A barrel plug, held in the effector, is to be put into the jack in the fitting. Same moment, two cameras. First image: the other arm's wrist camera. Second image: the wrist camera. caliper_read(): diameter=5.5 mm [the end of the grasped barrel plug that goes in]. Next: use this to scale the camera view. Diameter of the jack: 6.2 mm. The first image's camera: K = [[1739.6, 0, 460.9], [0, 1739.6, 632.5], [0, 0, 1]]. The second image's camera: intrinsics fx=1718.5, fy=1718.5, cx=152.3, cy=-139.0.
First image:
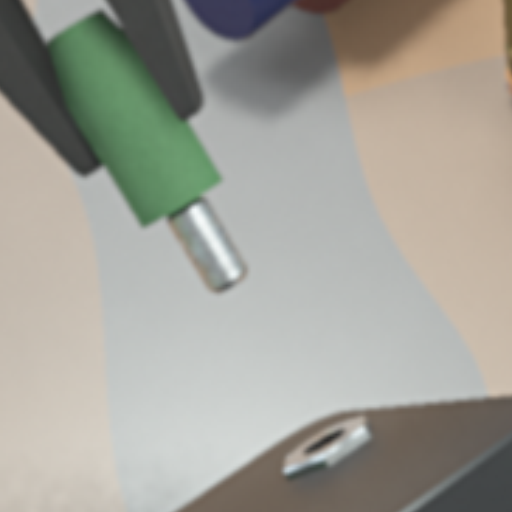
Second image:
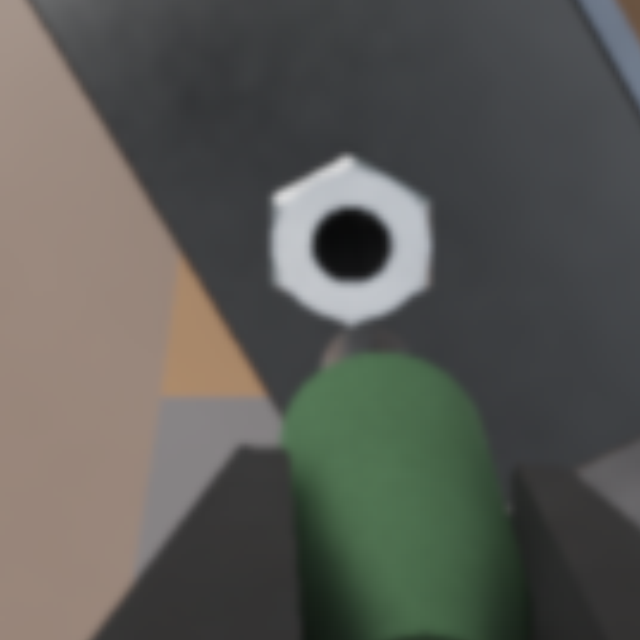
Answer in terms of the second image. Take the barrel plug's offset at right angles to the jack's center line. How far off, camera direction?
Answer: 1.1 mm too close to the camera.

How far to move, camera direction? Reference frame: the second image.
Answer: 1.1 mm away from the camera.
